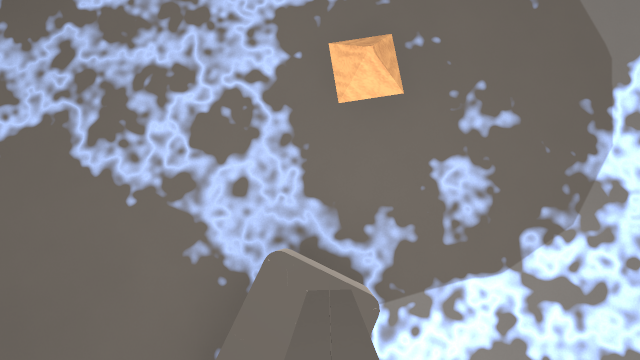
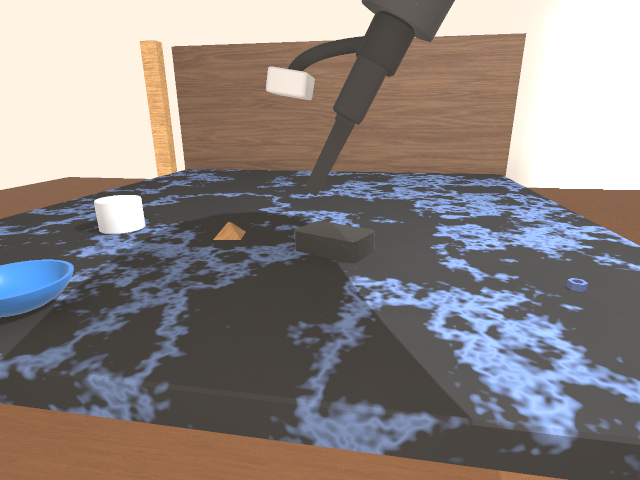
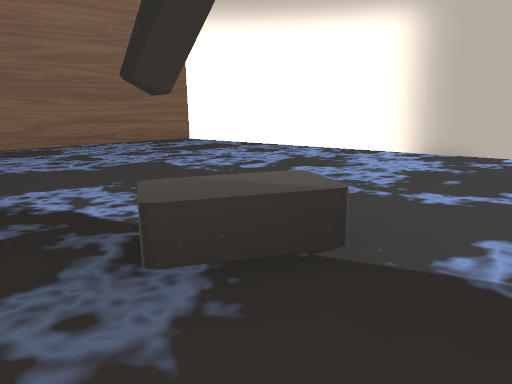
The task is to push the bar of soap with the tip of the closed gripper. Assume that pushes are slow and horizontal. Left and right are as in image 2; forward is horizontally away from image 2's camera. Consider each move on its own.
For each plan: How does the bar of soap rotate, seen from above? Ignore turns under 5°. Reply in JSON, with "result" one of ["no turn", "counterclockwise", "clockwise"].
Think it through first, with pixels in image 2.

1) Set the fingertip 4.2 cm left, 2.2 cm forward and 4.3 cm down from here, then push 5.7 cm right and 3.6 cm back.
Center of mass: (334, 240)
Path: (276, 224) to (323, 233)
The line of the push goes through the center of mass.
That leaves almost no lever to turn it.
Answer: {"result": "no turn"}

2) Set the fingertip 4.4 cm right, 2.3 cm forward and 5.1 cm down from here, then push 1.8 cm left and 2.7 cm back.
Center of mass: (334, 240)
Path: (347, 230) to (333, 237)
Looking along the push, its line passes 1.0 cm right of the center of mass.
Pushing on the right turns it counterclockwise.
Answer: {"result": "counterclockwise"}

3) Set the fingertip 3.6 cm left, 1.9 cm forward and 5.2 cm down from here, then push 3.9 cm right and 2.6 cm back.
Center of mass: (334, 240)
Path: (281, 232) to (313, 238)
Looking along the push, its line passes 0.1 cm right of the center of mass.
That leaves almost no lever to turn it.
Answer: {"result": "no turn"}

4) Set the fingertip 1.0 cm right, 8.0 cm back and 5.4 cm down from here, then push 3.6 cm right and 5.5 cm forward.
Center of mass: (334, 240)
Path: (320, 263) to (353, 245)
Looking along the push, its line passes 1.9 cm right of the center of mass.
Pushing on the right turns it counterclockwise.
Answer: {"result": "counterclockwise"}

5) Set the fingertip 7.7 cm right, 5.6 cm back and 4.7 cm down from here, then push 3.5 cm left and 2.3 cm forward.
Center of mass: (334, 240)
Path: (386, 248) to (350, 241)
The line of the push goes through the center of mass.
That leaves almost no lever to turn it.
Answer: {"result": "no turn"}
